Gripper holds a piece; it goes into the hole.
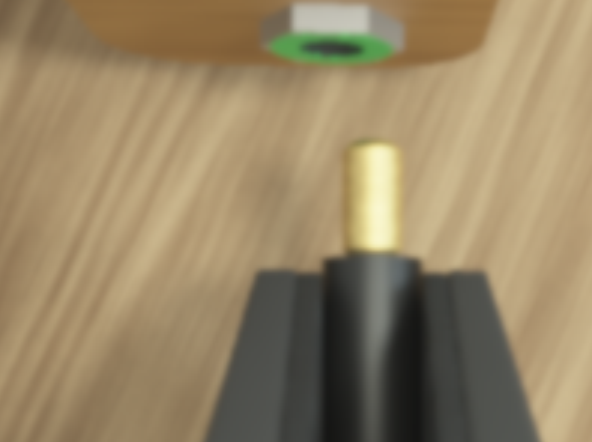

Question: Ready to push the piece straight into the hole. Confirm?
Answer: Not yet. Shift the piece 3.7 mm to the left. Then push it straight in.
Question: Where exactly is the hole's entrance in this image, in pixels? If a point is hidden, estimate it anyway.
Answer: (332, 48)
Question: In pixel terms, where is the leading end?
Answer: (372, 142)
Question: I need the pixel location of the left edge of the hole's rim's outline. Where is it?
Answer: (298, 48)
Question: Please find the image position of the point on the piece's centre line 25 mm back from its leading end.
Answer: (372, 409)
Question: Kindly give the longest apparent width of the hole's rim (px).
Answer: 66 px
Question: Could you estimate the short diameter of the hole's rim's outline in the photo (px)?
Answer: 17 px
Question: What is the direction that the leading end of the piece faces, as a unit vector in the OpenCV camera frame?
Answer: [-0.01, -1.00, 0.05]
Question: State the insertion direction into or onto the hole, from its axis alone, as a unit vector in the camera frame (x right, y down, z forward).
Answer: [-0.01, -1.00, 0.05]
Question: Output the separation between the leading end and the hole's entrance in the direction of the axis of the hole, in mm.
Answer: 8.8 mm
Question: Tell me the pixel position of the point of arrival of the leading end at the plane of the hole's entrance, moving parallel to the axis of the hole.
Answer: (372, 50)
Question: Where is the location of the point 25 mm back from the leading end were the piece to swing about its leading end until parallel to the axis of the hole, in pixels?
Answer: (372, 409)
